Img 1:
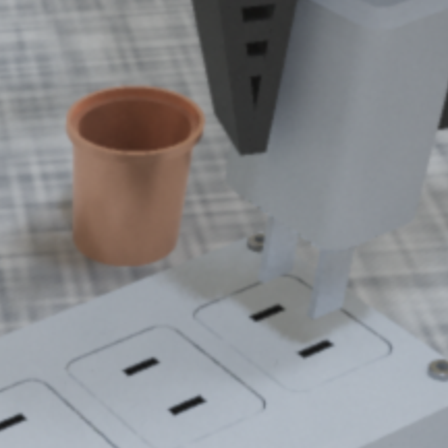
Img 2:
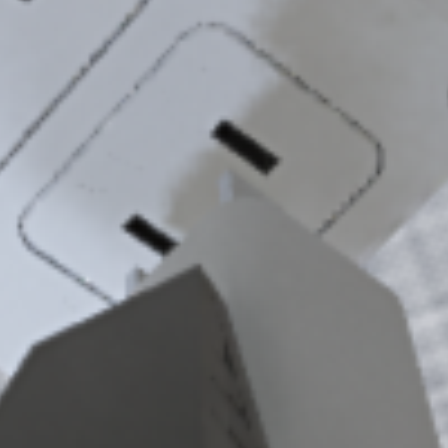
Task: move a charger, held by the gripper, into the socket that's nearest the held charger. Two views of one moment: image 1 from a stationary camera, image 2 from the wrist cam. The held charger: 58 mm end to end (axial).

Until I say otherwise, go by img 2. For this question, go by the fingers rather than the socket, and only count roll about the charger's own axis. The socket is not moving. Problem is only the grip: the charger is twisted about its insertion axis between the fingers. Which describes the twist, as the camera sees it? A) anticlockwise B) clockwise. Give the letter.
A
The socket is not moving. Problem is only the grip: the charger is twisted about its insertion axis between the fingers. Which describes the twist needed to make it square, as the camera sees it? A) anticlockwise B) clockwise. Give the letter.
B
